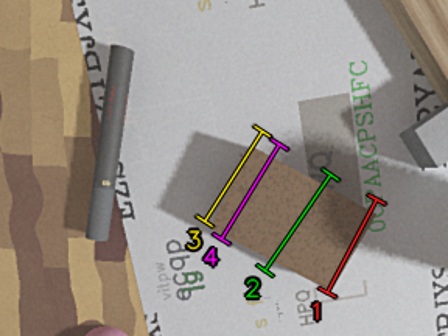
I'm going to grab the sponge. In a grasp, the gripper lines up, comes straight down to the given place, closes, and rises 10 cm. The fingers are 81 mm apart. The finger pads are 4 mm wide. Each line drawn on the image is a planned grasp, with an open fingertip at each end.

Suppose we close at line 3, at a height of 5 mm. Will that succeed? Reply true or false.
false
